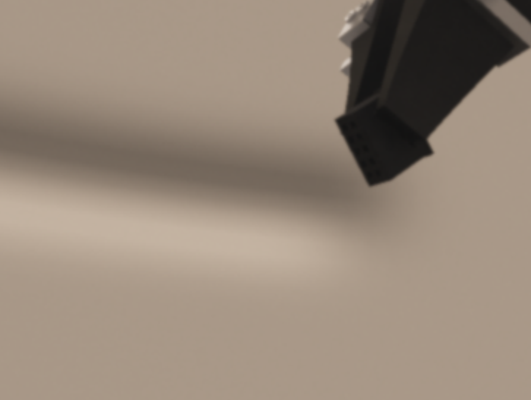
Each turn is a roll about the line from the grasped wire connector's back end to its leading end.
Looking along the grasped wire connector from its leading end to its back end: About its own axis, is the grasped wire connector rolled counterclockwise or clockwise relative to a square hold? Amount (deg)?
8° clockwise

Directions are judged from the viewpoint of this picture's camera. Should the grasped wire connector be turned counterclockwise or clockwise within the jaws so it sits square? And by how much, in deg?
8° counterclockwise

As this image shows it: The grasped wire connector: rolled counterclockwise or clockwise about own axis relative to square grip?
Clockwise

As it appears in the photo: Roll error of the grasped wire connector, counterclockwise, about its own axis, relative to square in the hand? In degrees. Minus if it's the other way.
-8
